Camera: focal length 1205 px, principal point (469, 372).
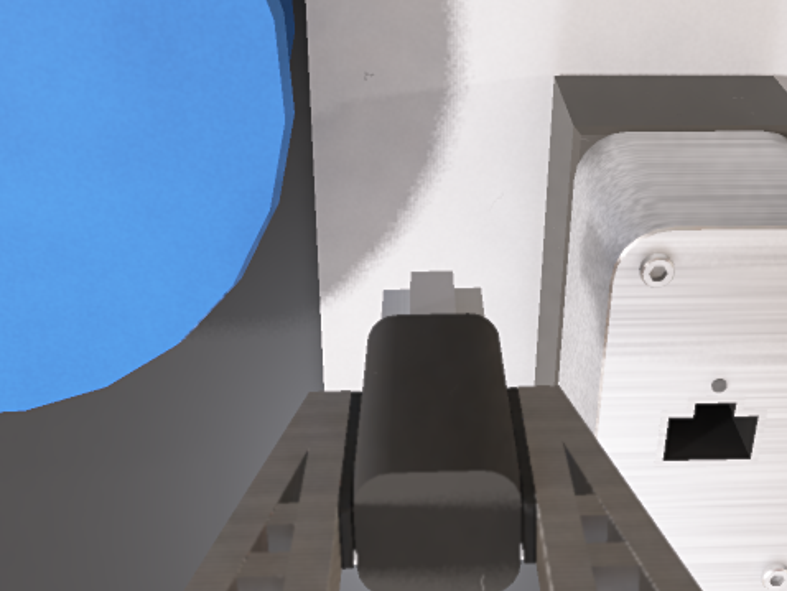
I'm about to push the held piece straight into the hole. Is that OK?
No. Swing the held piece's rear end 8° further from the camera, pivoting on its tip. Shift the held piece 29.7 mm to the right and 31.4 mm further from the camera. Then slide it straight in.

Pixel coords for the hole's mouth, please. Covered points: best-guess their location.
(710, 438)

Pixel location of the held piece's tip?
(432, 313)

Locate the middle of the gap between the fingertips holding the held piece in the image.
(435, 414)

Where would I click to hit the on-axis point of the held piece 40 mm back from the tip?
(437, 482)

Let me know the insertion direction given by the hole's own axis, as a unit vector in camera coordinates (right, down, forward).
[-0.07, -0.54, 0.84]

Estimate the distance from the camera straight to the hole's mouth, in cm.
16.5 cm

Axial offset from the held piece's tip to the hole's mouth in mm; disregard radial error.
3.0 mm

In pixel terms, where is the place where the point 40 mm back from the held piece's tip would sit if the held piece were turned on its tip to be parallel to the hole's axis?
(451, 529)

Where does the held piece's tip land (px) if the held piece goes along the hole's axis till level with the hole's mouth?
(431, 301)
